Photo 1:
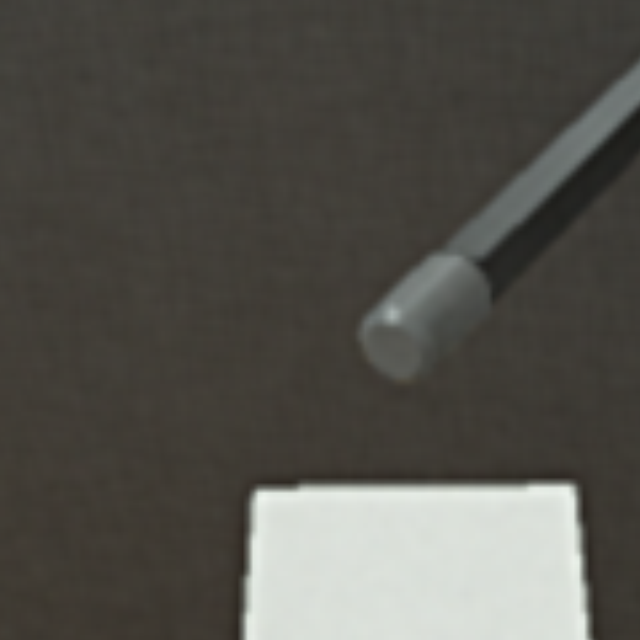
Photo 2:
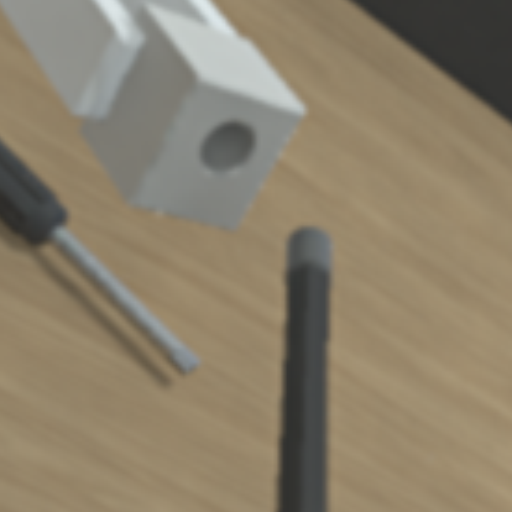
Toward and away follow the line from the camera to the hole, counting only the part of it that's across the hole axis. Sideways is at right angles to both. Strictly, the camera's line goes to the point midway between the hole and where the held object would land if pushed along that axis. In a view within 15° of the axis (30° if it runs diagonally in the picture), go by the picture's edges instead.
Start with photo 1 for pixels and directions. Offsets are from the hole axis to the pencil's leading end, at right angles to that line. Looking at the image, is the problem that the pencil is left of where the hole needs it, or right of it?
It's left of it.

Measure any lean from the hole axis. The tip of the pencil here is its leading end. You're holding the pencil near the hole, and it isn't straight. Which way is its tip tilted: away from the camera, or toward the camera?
toward

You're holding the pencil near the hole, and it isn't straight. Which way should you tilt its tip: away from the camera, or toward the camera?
away

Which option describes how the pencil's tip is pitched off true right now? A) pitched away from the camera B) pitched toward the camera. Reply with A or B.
B

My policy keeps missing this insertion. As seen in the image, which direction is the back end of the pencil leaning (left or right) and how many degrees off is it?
Right, 29 degrees

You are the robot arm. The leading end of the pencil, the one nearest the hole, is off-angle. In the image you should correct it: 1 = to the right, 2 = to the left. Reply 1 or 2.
1

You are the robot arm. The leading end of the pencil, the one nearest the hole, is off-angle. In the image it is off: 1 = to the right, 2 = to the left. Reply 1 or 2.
2
